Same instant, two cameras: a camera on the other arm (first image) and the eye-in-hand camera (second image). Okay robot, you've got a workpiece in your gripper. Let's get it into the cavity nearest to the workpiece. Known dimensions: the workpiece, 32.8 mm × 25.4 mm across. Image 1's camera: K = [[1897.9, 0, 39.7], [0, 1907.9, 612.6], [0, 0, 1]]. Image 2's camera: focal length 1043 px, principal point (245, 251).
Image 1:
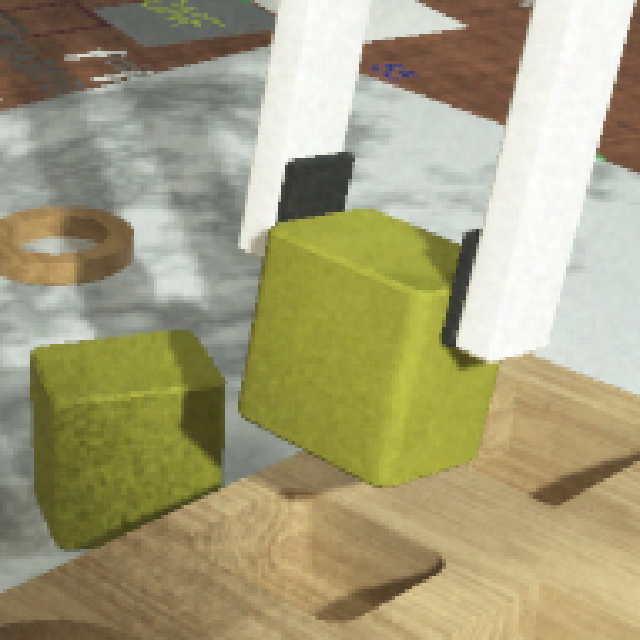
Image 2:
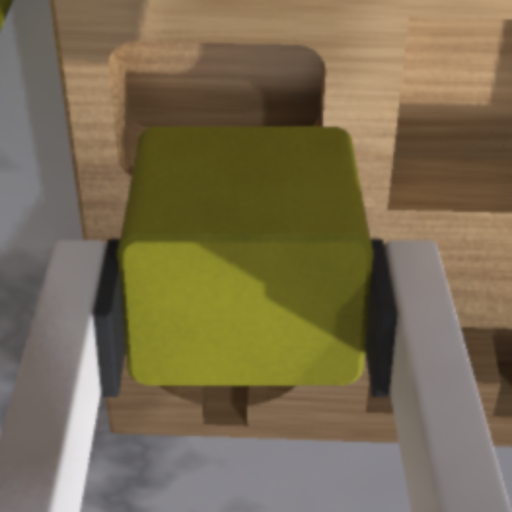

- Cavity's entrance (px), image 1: (314, 552)
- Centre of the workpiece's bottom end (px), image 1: (355, 436)
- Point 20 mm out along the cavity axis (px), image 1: (320, 447)
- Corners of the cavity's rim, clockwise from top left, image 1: (175, 541), (295, 483), (457, 562), (337, 629)
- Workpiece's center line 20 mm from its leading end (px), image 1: (379, 319)
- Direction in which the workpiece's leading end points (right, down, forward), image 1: [-0.11, 0.86, 0.49]
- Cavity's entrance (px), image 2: (217, 116)
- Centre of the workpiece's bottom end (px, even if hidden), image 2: (245, 195)
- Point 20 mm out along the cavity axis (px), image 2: (209, 187)
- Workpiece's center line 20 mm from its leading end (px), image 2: (245, 267)
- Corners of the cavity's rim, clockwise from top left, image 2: (105, 40), (327, 45), (319, 185), (120, 180)
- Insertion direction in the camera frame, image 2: [0.05, -0.67, 0.74]
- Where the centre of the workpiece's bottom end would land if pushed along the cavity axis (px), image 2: (251, 111)
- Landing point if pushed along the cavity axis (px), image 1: (346, 562)
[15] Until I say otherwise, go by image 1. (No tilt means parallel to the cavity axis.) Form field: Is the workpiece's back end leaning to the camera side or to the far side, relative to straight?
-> The back end leans 5° to the far side.
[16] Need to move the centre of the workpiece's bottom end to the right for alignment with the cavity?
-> No
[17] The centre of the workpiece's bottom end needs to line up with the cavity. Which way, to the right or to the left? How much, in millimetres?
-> 5.4 mm left
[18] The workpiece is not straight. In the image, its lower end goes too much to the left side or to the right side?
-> left
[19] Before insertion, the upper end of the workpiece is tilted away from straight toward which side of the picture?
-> Right
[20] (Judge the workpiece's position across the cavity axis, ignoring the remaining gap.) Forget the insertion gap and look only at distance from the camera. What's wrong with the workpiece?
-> Too close to the camera.
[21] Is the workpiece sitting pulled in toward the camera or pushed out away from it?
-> Pulled in toward the camera, 2.9 mm.
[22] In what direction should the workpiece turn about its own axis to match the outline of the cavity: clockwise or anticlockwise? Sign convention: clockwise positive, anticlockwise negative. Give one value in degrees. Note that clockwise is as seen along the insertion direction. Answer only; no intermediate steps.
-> 0
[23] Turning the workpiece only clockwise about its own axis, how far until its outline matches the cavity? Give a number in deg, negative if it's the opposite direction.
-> 0
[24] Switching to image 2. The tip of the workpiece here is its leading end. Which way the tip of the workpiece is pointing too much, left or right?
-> It points too much to the left.
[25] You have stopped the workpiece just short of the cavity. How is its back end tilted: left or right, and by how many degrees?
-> Right, 2°
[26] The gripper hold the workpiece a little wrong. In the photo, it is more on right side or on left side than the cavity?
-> Right side
